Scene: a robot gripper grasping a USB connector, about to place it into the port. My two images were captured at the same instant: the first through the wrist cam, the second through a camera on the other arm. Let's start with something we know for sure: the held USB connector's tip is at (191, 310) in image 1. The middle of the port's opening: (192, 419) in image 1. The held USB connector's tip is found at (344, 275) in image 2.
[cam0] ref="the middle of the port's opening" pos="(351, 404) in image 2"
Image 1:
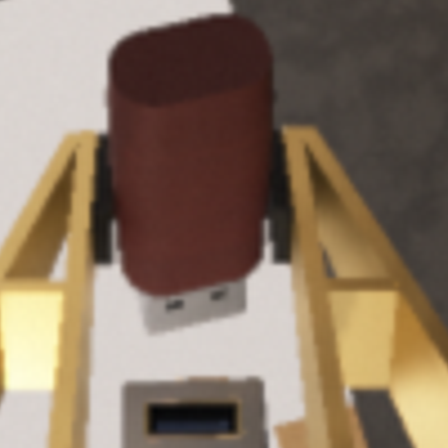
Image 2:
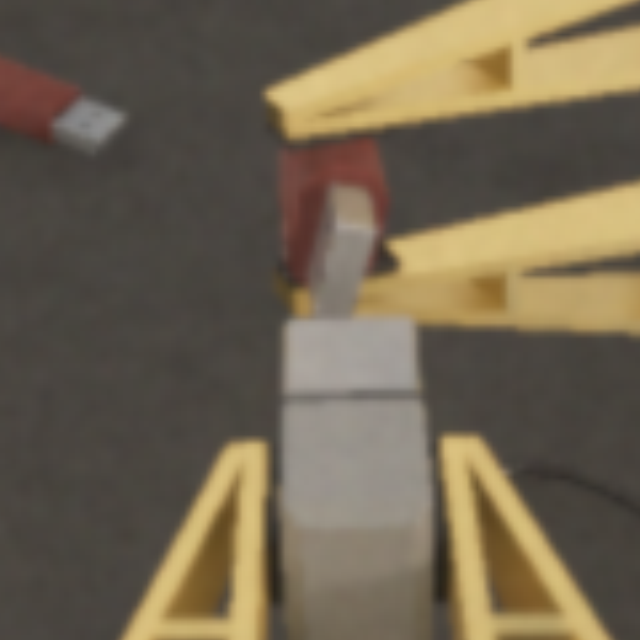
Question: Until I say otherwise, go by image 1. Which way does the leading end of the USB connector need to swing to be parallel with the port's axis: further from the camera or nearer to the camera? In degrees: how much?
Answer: Further, 2°
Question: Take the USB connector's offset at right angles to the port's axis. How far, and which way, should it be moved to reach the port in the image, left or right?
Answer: 2.1 mm left
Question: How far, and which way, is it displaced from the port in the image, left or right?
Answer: 2.1 mm right
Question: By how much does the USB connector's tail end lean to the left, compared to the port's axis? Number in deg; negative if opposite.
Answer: -4
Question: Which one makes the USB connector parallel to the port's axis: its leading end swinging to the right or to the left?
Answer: Right
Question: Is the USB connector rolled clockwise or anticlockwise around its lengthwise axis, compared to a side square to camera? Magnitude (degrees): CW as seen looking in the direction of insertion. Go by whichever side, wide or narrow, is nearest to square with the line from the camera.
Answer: Anticlockwise, 16°
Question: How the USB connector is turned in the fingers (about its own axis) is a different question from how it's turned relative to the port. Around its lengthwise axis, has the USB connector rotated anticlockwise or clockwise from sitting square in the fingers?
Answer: Anticlockwise
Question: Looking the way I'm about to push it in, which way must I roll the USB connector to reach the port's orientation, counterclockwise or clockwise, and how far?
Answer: Clockwise, 15°.
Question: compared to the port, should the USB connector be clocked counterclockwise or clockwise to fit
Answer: clockwise
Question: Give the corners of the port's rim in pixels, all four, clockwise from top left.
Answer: (145, 403), (238, 400), (240, 435), (146, 437)
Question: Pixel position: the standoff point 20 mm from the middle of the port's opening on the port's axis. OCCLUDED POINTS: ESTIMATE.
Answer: (180, 350)
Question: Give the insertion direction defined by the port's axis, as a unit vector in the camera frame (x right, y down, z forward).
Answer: [0.17, 0.58, 0.80]
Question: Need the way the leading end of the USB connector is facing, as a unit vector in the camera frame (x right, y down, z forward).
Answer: [0.10, 0.62, 0.78]
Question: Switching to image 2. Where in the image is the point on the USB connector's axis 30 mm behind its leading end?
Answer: (328, 177)
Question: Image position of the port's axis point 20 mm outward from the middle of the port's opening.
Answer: (347, 302)
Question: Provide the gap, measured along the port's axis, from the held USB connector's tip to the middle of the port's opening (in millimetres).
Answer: 29.9 mm
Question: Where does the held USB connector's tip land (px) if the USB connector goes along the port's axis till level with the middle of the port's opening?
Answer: (349, 422)
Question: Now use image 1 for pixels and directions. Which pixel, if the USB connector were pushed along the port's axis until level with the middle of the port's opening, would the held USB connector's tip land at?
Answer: (207, 417)
